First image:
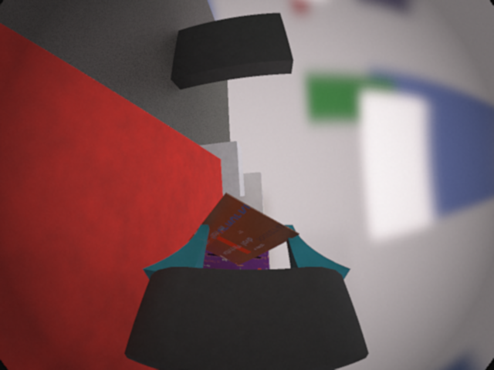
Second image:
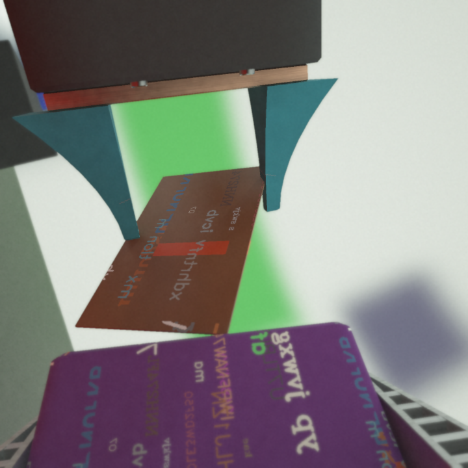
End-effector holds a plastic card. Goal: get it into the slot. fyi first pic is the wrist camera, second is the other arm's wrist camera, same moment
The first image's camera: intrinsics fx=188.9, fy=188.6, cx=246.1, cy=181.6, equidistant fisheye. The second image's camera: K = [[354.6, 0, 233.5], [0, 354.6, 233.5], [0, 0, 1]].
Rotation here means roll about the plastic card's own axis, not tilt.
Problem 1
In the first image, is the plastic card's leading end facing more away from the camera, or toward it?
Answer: away

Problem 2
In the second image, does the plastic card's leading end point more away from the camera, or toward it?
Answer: toward

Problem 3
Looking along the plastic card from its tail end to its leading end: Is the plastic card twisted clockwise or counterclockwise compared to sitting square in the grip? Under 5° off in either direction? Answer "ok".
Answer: clockwise

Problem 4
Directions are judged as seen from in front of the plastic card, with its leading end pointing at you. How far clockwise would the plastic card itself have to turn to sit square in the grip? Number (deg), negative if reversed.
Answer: 16

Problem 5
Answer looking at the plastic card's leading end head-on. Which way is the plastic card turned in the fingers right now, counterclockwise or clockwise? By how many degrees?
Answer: 16° counterclockwise
